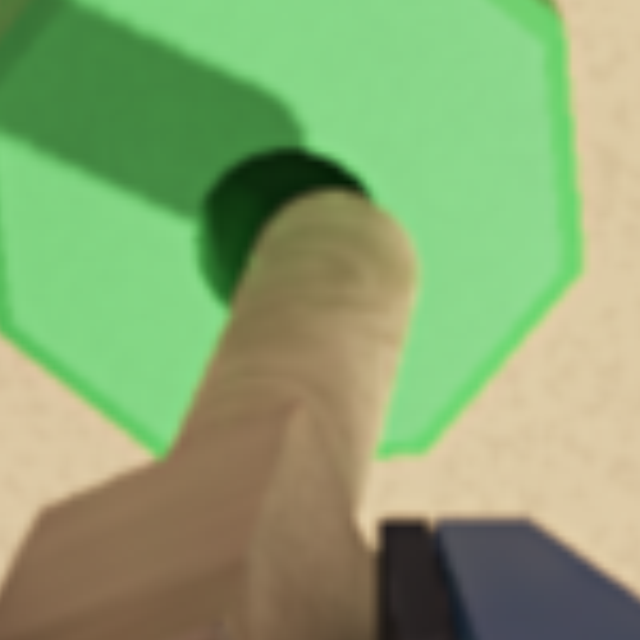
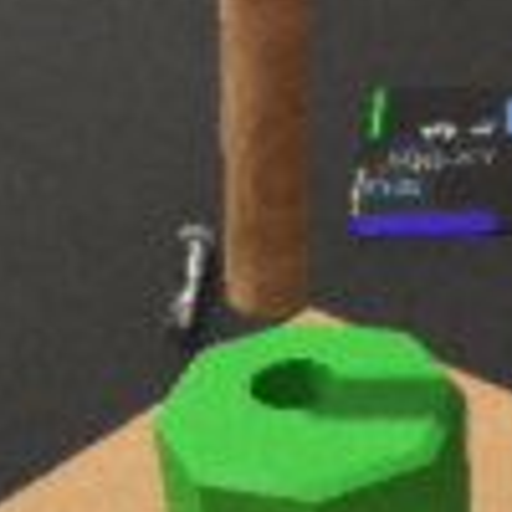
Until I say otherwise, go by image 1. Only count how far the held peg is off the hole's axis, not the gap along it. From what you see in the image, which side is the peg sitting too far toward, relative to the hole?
The right

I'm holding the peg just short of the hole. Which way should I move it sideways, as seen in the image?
Left.

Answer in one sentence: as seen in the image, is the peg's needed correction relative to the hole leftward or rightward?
Its needed correction is leftward.

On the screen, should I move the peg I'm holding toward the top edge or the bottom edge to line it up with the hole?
bottom

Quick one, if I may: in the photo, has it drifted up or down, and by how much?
Up, 1.4 mm

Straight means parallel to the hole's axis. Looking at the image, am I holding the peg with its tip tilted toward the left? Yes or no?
No

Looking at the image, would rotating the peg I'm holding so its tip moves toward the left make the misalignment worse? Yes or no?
No
